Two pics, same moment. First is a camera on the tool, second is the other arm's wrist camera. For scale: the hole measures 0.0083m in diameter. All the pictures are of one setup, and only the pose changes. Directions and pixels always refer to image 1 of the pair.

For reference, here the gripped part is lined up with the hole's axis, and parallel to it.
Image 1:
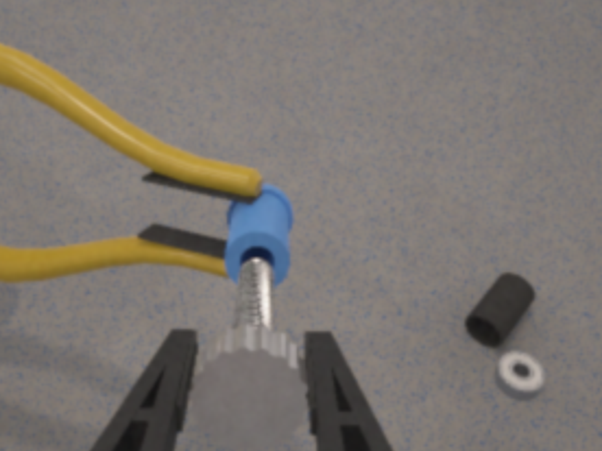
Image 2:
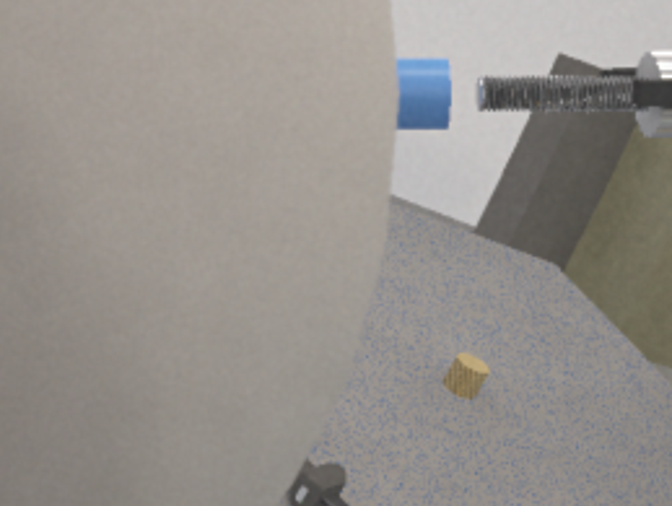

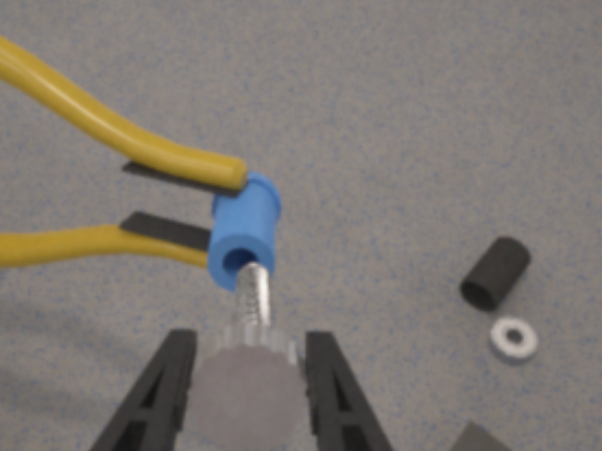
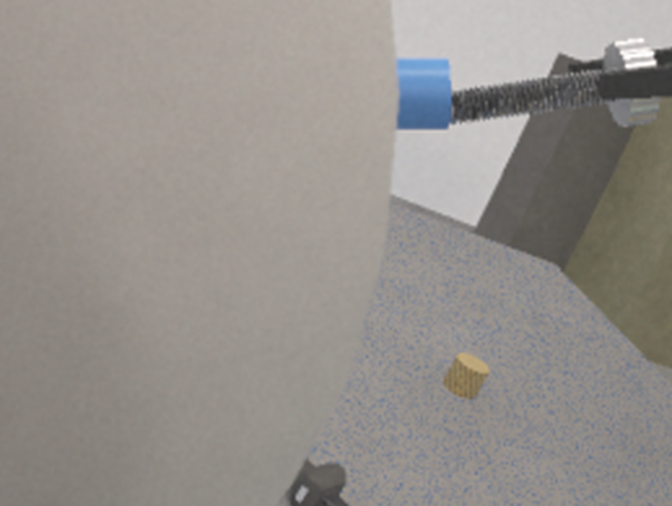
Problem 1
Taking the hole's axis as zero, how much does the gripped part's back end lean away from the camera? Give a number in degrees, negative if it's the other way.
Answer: -8

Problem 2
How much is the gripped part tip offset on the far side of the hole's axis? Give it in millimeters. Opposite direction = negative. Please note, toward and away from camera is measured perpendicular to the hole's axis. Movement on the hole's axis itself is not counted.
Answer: 3
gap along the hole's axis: 1 mm

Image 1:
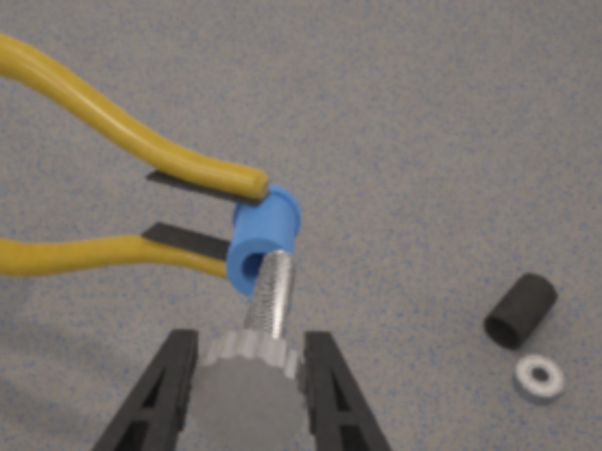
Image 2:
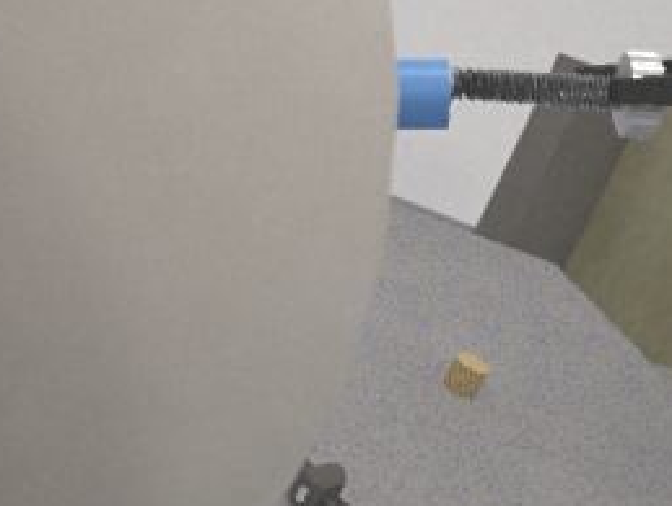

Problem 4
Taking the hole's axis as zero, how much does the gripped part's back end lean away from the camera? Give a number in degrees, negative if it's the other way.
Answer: 3

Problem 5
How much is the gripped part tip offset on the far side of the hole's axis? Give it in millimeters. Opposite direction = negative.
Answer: -2
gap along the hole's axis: 1 mm
